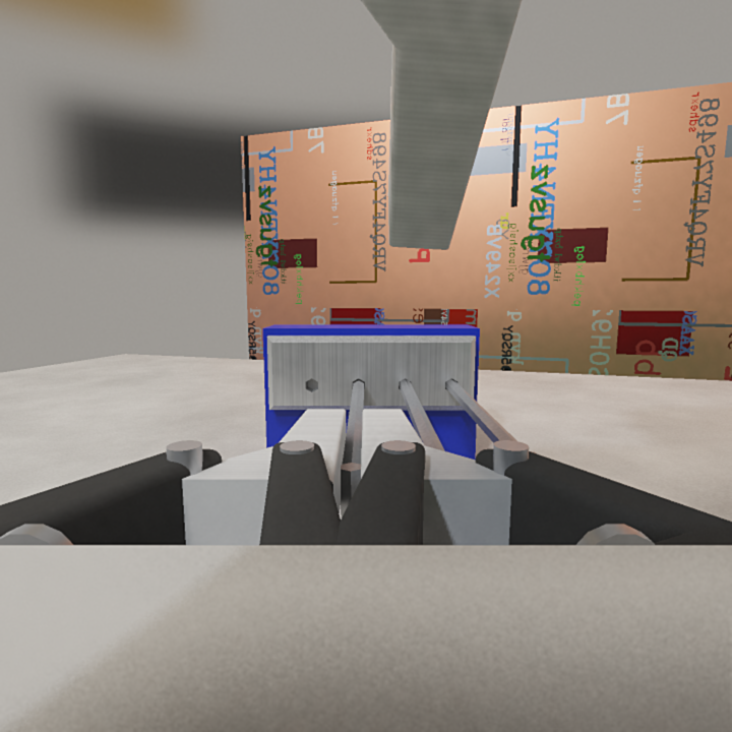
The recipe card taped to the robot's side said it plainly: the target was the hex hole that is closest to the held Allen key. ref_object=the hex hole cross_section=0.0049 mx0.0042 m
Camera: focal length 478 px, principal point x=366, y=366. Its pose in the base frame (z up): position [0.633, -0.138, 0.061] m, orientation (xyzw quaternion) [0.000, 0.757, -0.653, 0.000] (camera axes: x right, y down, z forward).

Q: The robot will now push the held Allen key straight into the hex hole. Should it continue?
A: Yes. It's lined up and straight, so push it straight in.

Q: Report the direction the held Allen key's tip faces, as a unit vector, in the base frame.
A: [0.00, -1.00, 0.00]

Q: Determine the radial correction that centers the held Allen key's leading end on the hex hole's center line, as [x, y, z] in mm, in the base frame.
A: [0.1, 0.0, -0.1]

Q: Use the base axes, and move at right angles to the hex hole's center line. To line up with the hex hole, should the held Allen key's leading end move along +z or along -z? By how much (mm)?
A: 0.1 mm -z

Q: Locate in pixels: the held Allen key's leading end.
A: x=358, y=386

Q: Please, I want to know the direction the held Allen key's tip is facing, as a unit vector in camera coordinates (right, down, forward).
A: [0.00, -0.15, 0.99]

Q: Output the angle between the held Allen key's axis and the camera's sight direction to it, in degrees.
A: 10.9

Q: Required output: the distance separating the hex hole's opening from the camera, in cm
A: 16.1 cm

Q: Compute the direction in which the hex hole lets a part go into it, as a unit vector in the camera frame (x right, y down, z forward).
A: [0.00, -0.15, 0.99]

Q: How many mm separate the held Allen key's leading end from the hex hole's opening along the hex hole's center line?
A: Hard to tell when looking along the axis: roughly 0 to 9 mm. A look from the side would help.

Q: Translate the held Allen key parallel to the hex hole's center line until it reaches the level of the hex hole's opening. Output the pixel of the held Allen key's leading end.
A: x=358, y=385

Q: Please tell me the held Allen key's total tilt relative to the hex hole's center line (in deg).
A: 0.0

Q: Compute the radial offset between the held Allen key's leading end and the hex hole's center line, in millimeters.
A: 0.1
